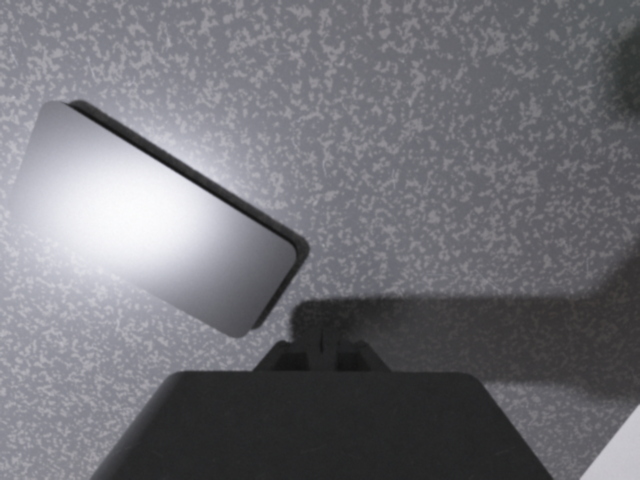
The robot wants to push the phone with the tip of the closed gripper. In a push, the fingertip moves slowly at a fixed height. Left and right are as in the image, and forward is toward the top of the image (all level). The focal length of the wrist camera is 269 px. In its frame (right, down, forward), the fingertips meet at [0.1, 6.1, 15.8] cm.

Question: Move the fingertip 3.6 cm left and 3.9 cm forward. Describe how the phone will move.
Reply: It slides along with almost no turn.
